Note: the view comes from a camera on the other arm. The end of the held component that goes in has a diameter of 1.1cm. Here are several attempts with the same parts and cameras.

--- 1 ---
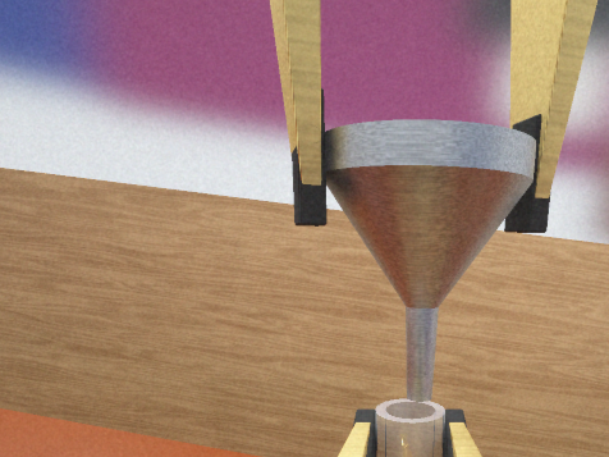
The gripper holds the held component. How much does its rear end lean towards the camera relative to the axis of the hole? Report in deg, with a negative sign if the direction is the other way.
0
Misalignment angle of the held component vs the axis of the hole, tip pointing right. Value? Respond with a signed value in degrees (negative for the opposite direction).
0
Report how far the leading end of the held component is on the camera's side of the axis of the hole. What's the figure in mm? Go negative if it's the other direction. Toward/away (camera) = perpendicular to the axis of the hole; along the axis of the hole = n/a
-0.8
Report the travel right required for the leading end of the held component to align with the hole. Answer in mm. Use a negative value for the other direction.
-2.9
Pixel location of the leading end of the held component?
[419, 397]
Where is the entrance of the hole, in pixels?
[410, 409]

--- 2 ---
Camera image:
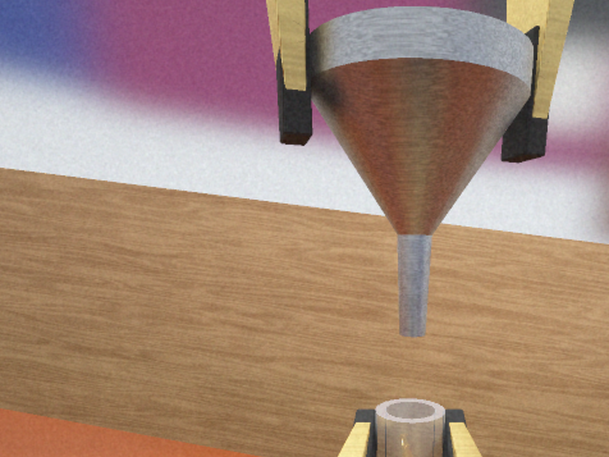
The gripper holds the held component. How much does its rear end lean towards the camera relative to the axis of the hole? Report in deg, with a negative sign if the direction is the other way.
0
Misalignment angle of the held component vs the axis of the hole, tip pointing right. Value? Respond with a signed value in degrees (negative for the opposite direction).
0
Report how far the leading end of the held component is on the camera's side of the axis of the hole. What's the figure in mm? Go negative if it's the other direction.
0.0
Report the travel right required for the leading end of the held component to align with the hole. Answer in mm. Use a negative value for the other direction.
0.0
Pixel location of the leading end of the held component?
[412, 334]
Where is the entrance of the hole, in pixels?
[410, 409]

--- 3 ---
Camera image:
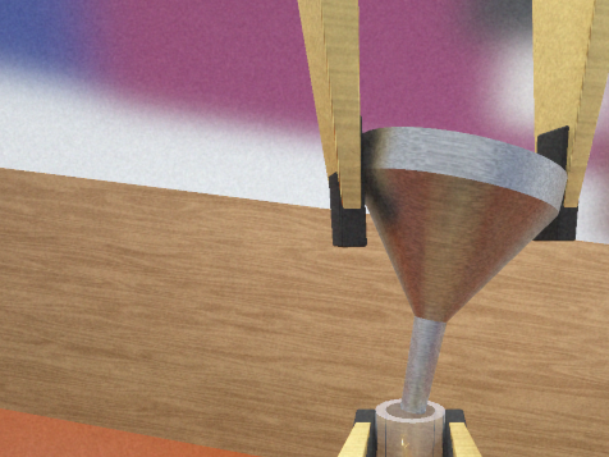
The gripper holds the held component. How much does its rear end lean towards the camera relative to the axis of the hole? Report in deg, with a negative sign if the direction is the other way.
-4
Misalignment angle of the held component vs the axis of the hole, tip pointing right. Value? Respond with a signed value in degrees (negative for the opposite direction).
-9
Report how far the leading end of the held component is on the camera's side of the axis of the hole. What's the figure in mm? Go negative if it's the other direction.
2.1
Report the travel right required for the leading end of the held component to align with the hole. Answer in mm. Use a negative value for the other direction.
-0.8
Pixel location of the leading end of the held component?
[412, 409]
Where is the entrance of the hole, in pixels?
[410, 409]

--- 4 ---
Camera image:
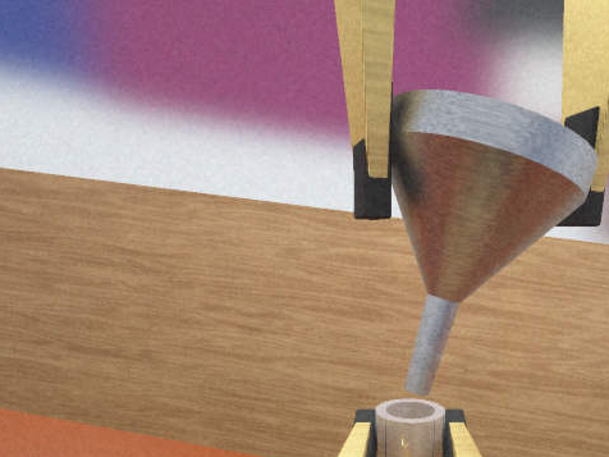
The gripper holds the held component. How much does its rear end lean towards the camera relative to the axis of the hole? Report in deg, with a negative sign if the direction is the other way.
-4
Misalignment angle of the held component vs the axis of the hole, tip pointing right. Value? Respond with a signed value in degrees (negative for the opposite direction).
-15
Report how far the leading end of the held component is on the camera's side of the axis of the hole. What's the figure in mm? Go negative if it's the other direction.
4.9
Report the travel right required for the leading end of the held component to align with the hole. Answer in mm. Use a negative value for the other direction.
-1.8
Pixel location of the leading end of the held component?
[416, 390]
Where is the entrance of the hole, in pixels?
[410, 409]
